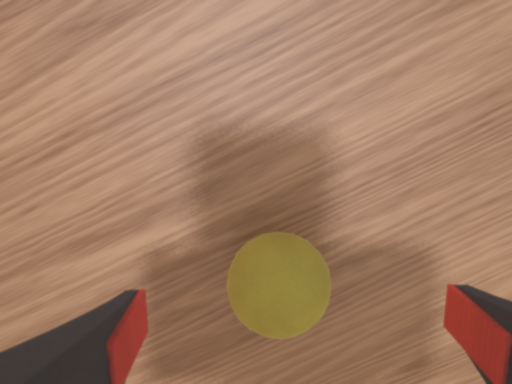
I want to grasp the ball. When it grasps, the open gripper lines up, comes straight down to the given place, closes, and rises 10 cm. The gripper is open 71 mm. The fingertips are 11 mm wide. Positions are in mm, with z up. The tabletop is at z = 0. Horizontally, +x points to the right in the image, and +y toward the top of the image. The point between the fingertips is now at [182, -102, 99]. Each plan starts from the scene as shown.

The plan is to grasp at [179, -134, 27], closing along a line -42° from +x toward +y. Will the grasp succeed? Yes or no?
Yes

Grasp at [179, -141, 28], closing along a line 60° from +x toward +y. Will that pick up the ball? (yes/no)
yes

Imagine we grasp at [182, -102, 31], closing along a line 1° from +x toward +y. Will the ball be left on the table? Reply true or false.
true

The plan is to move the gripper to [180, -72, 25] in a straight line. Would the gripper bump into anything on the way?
No

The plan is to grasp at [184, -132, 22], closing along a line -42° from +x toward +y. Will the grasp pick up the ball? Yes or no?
Yes

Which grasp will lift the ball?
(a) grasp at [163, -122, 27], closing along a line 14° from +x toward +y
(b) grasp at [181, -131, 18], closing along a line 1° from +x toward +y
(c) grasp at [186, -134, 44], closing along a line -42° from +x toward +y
(b)
